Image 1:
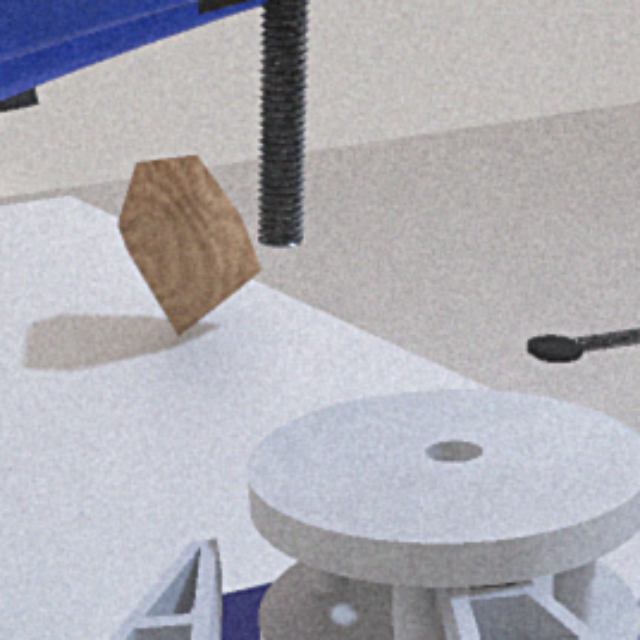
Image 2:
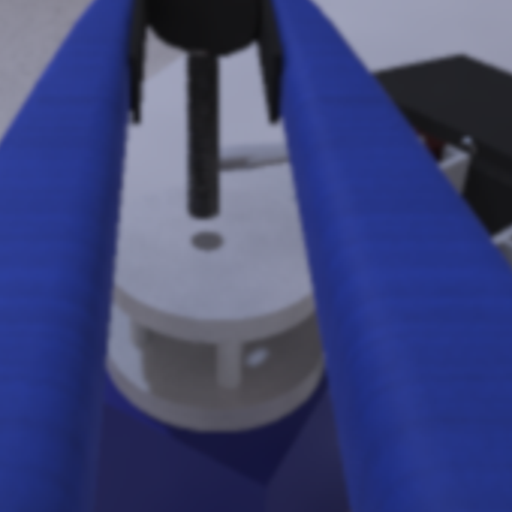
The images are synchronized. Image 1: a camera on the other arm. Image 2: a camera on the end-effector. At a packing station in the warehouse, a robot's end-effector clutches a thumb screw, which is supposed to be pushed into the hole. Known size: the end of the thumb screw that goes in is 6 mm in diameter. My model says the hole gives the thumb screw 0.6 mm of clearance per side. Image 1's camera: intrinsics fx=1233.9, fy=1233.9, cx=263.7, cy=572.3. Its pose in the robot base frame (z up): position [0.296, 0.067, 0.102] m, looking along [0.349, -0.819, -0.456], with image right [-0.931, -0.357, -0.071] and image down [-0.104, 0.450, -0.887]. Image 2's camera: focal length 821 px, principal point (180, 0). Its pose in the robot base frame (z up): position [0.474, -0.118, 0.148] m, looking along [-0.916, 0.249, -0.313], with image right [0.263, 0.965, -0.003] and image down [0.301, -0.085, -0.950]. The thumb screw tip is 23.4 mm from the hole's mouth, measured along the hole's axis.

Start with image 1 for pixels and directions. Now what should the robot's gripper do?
Swing the thumb screw's back end 5.0 deg left and 2.7 deg away from the camera, pivoting on its tip. Shift the thumb screw 21 mm right and 15 mm toward the camera. Then guide it straight in.
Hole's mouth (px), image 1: (453, 451)
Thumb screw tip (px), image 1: (280, 242)
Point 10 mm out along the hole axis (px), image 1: (453, 373)
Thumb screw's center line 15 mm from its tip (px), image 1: (282, 119)
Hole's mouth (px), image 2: (207, 240)
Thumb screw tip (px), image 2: (203, 213)
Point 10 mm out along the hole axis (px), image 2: (207, 200)
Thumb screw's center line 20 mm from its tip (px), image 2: (202, 105)
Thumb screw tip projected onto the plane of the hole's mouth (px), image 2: (202, 323)
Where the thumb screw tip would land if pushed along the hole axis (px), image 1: (291, 416)
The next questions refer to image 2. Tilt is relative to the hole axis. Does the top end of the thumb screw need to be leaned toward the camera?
Yes
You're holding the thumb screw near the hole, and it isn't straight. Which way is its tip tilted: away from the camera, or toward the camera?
toward
